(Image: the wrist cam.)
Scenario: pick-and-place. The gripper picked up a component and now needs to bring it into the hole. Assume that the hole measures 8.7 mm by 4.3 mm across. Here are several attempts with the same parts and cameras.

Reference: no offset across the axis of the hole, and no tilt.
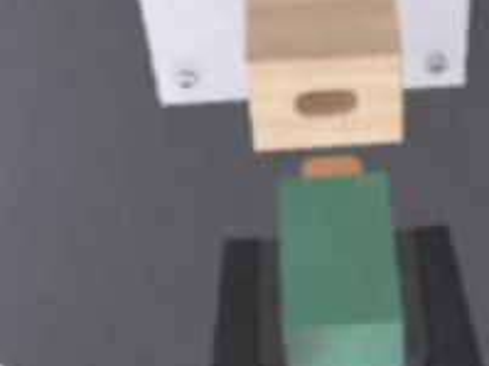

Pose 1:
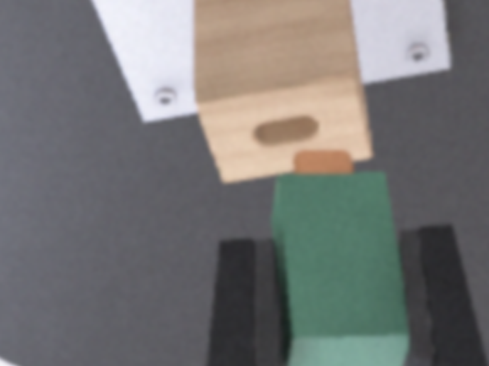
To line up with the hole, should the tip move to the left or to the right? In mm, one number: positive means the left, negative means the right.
+4.3

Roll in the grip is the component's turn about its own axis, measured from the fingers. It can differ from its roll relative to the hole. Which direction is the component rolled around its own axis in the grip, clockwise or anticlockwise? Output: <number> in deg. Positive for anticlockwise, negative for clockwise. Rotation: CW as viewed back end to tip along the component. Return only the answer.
-9

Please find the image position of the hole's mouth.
(286,131)

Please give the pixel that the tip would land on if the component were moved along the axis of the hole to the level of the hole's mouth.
(318,123)

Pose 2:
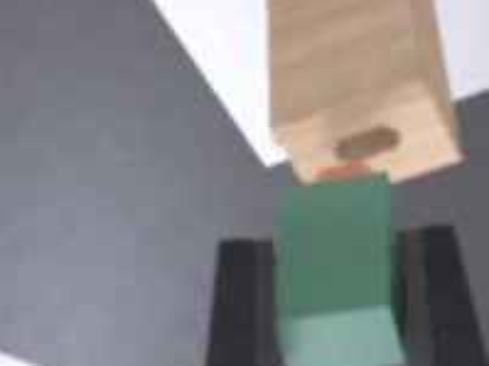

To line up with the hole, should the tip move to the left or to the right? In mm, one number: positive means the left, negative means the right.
-3.4

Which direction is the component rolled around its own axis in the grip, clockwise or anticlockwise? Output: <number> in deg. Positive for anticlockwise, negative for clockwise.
+10

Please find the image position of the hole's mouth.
(367,145)

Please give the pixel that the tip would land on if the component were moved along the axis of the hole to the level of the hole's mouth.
(343,159)

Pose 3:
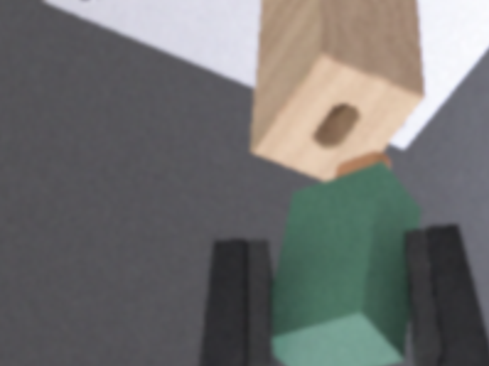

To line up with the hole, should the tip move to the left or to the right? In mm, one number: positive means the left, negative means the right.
+3.4

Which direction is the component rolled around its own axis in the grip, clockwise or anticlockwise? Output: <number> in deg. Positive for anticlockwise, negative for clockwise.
+30

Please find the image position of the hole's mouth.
(336,126)

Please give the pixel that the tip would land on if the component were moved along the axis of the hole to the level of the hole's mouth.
(361,100)

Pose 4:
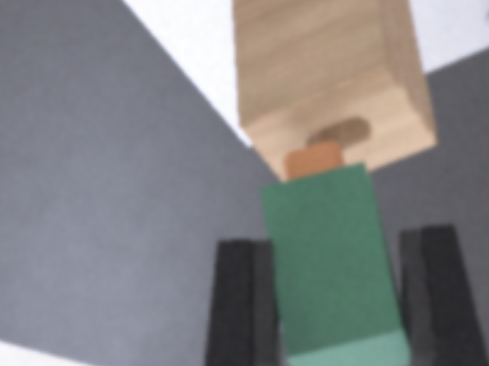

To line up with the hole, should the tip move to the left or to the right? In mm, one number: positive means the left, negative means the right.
-3.8

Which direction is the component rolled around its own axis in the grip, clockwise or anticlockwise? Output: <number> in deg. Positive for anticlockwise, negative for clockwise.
+10

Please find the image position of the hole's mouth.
(340,137)

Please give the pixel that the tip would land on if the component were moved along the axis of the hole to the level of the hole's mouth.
(310,141)

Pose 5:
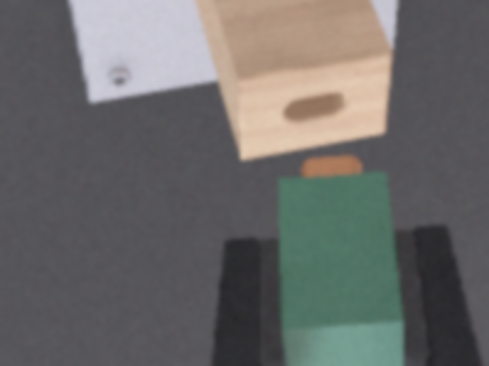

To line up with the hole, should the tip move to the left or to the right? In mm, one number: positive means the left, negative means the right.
-0.6

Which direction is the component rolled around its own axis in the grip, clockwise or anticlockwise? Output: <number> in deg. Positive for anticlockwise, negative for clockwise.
0

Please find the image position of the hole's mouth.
(315,108)

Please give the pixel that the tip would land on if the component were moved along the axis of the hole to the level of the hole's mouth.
(309,103)

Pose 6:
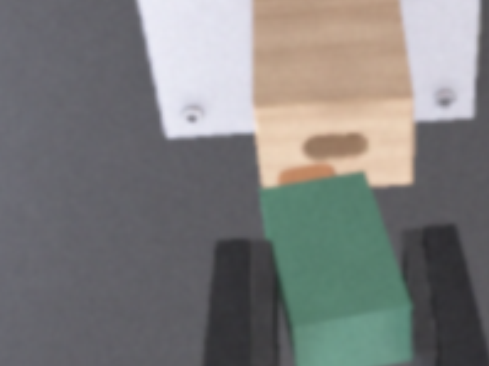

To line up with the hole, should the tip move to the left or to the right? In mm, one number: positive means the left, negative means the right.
-4.2

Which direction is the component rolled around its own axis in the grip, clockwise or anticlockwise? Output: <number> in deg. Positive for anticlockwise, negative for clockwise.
0

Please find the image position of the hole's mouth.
(336,147)

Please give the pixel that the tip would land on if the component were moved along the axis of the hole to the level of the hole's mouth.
(304,144)
